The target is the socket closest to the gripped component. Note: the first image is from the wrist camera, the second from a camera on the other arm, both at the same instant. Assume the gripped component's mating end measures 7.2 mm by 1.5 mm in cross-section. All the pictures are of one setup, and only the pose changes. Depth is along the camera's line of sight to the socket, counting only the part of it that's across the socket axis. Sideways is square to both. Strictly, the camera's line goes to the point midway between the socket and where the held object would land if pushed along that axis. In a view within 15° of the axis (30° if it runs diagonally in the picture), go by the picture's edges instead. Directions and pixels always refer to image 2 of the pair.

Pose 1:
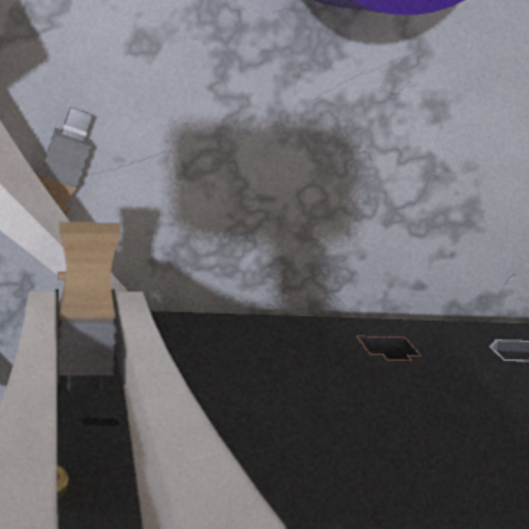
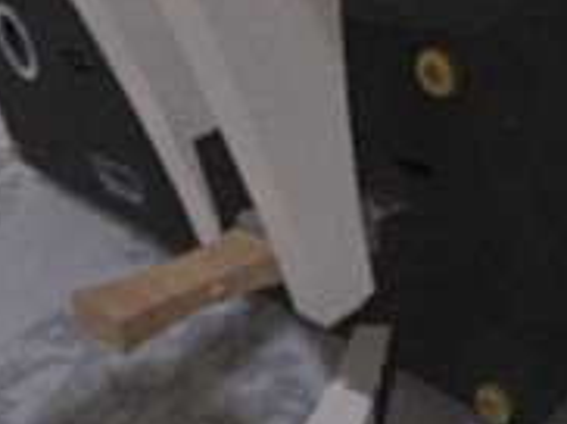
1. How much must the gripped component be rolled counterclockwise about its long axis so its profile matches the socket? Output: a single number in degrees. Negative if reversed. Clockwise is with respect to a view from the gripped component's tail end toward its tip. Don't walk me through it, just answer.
-4

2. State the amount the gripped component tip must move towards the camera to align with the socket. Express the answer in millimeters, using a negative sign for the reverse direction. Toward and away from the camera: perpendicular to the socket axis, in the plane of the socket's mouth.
-2.9

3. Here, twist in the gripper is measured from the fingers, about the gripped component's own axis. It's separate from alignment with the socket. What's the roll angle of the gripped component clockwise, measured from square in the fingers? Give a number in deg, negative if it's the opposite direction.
0
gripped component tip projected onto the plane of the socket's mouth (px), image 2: (431, 172)

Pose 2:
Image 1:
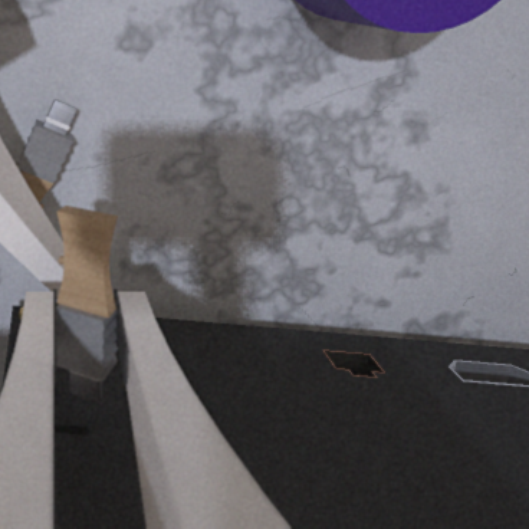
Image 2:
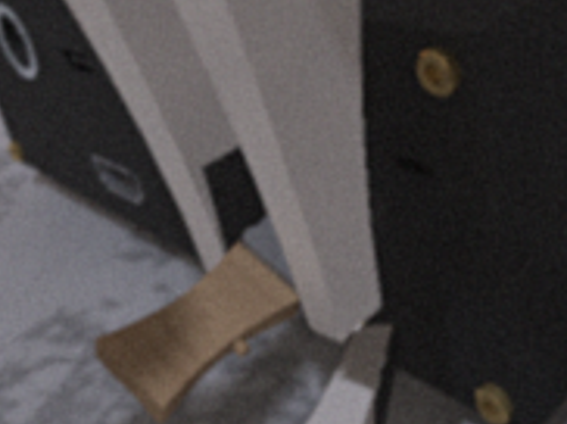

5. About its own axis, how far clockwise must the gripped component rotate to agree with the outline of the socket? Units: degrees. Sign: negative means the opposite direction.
-29

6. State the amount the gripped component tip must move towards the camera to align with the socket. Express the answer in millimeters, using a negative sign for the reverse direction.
3.8

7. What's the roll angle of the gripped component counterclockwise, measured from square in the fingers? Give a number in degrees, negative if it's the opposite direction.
-29
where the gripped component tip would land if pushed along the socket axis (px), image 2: (404, 179)

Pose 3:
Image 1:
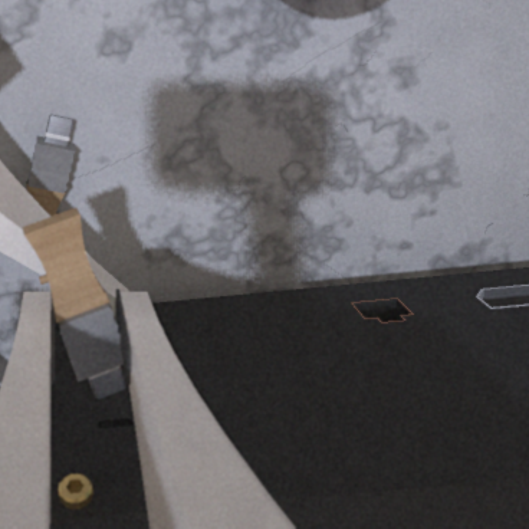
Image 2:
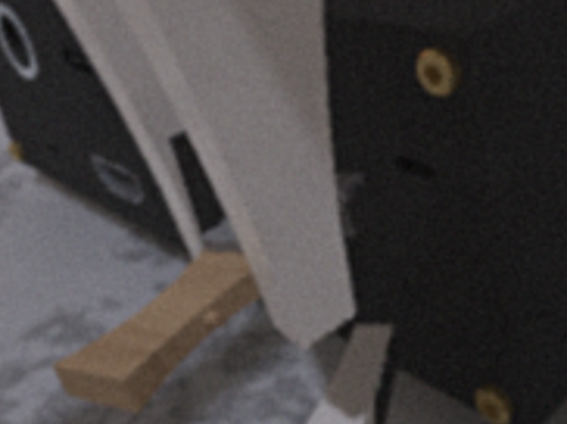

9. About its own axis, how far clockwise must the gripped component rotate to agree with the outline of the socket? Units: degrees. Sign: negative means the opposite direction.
8

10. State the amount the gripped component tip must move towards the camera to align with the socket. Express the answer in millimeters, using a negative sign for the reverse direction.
-2.8

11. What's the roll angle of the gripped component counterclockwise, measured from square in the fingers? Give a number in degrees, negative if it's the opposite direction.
8
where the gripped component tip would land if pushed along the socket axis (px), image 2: (411, 140)

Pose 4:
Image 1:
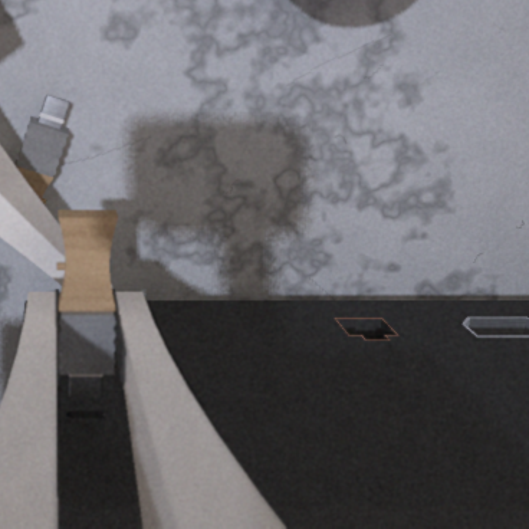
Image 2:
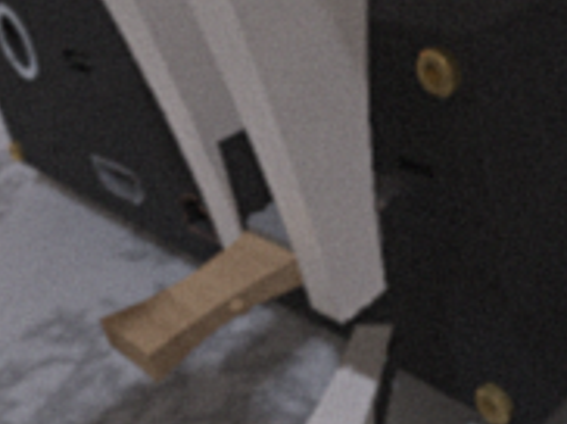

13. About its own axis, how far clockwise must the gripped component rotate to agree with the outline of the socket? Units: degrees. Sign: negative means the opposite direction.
0

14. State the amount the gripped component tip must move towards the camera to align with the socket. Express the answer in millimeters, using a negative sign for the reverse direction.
0.0

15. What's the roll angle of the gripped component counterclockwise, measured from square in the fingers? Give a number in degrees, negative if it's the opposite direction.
0
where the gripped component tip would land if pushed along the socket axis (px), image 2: (414, 167)
